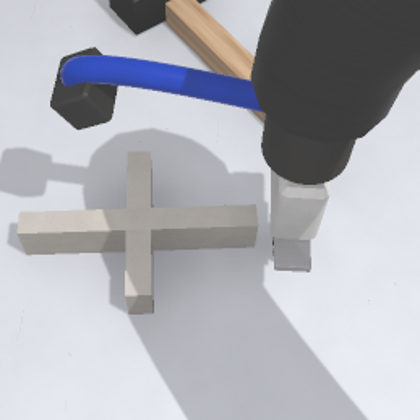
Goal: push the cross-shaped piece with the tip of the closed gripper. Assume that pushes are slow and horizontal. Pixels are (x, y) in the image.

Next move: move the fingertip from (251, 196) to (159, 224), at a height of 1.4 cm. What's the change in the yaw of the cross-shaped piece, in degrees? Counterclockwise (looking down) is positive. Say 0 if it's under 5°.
-15
